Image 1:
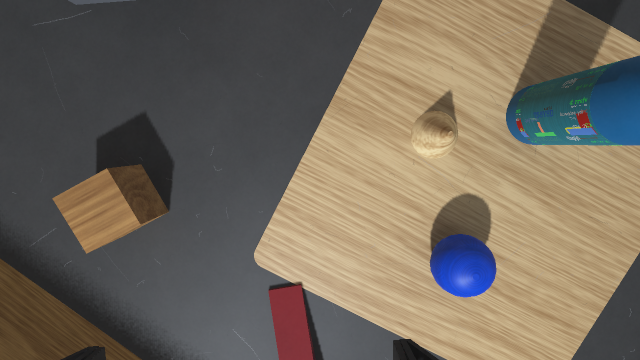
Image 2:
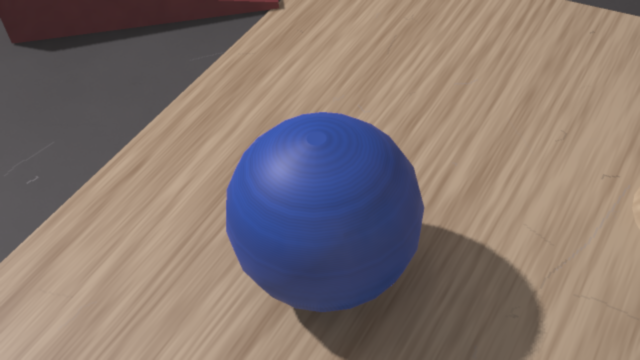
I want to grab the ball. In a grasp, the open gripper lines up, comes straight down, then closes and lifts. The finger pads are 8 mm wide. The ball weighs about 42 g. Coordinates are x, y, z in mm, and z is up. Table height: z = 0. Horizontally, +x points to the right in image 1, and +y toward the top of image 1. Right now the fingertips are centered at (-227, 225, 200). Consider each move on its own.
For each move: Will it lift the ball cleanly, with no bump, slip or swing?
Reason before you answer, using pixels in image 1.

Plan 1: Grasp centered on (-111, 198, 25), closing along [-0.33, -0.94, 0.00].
Open fingertips: (413, 303) and (452, 205)
Their height above the table: 25 mm
Way in: clear.
The fingers overlap it by 15 mm from their tips.
They meet a corner or a slope.
That's too steep for friction to hold.
Answer: No

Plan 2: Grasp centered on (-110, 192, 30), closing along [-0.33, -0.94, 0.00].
Open fingertips: (416, 313) and (456, 213)
Their height above the table: 30 mm
Way in: clear.
The fingers overlap it by 13 mm from their tips.
They meet a corner or a slope.
That's too steep for friction to hold.
Answer: No

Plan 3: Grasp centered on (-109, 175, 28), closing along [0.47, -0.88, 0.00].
Open fingertips: (411, 237) and (458, 328)
Their height above the table: 28 mm
Way in: clear.
The fingers overlap it by 8 mm from their tips.
They meet a corner or a slope.
That's too steep for friction to hold.
Answer: No

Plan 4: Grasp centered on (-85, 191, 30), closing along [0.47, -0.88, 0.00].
Open fingertips: (442, 218) and (488, 311)
Their height above the table: 30 mm
Way in: clear.
The fingers overlap it by 21 mm from their tips.
Width at the pads: 48 mm
Once gripped, the pads press on it about 10° from head-on.
Weight: about 42 g
Center of mass: (461, 265), 2 mm horizontally from the middle of where it's gripped
The pads can hold that.
Answer: Yes

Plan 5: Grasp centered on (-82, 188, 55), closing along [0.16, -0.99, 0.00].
Open fingertips: (477, 223) and (490, 337)
Their height above the table: 55 mm
Way in: clear.
Between the pads: nothing. They close 4 mm short of it.
Answer: No
